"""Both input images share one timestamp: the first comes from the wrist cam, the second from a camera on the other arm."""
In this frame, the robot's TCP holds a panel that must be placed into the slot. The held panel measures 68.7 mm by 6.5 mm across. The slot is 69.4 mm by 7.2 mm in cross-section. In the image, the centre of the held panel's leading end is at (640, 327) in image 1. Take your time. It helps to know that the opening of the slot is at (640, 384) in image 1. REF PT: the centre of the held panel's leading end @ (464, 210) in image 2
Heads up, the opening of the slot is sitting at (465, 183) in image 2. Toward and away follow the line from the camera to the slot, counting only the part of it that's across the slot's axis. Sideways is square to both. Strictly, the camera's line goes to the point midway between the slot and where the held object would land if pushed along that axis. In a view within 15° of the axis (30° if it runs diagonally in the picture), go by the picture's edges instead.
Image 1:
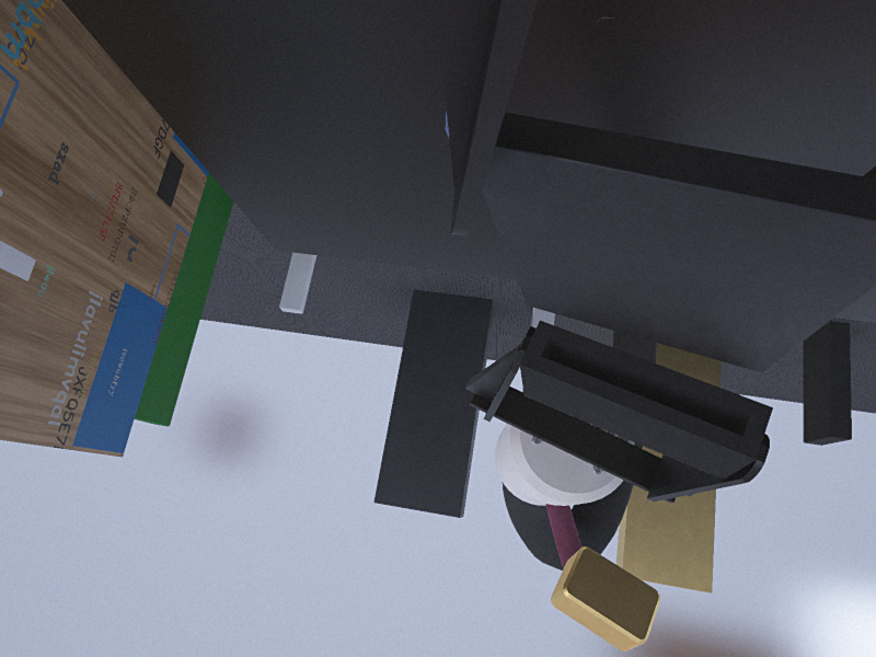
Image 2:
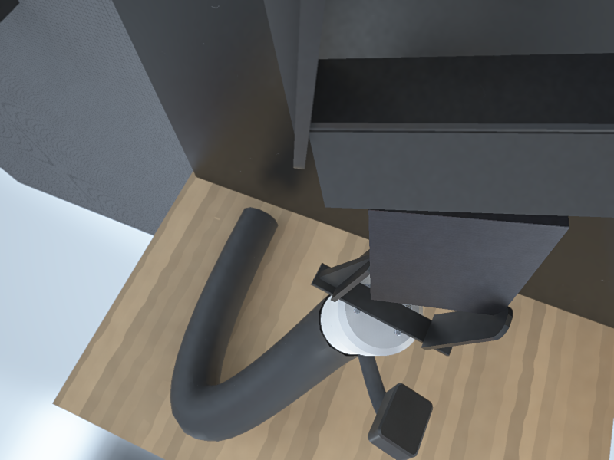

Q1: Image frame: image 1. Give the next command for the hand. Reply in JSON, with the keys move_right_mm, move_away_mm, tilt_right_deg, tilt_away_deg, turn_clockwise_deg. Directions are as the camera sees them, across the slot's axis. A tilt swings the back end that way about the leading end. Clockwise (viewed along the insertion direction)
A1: {"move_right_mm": 6.3, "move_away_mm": -5.9, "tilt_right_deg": 1, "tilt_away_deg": 8, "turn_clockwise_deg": 4}
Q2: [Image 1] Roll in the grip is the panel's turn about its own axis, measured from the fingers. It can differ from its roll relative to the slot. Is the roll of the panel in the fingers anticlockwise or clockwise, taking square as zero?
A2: Clockwise
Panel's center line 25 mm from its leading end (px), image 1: (646, 301)
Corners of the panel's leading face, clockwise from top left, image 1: (533, 286), (768, 351), (761, 373), (526, 305)
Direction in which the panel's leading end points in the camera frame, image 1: [0.25, 0.26, 0.93]
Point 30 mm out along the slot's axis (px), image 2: (447, 222)
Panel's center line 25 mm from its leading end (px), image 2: (453, 243)
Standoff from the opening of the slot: 32.1 mm
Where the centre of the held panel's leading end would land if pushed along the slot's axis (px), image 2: (487, 166)
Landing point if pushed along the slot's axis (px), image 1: (627, 362)
